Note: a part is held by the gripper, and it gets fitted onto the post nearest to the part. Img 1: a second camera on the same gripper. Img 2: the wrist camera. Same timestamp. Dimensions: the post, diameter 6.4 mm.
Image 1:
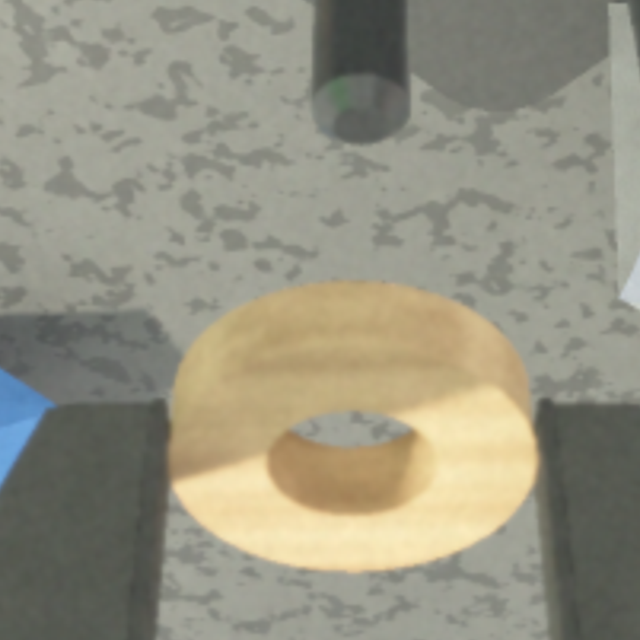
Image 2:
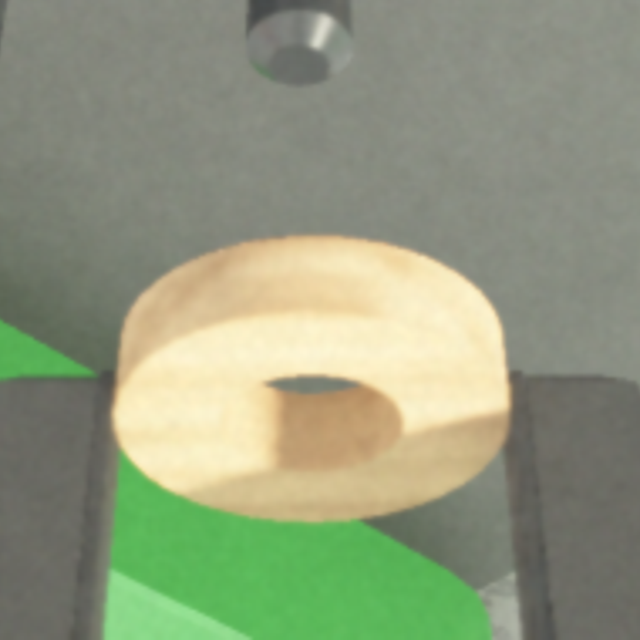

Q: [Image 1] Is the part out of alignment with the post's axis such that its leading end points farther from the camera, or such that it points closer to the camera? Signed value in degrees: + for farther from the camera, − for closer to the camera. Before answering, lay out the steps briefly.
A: If it were straight, the part would be seen about 55° from end-on
It's seen about 53° from end-on
Its rear end leans 55 - 53 = 2° closer to the camera, so its leading end points farther from the camera
Final answer: 2
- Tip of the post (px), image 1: (361, 126)
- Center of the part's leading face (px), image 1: (351, 395)
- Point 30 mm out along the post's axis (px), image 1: (366, 570)
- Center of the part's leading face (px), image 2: (311, 345)
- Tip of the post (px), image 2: (298, 65)
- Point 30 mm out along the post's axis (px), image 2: (297, 537)
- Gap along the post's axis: 19.7 mm
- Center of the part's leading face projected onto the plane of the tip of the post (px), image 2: (310, 62)
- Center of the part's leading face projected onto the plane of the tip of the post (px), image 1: (350, 128)
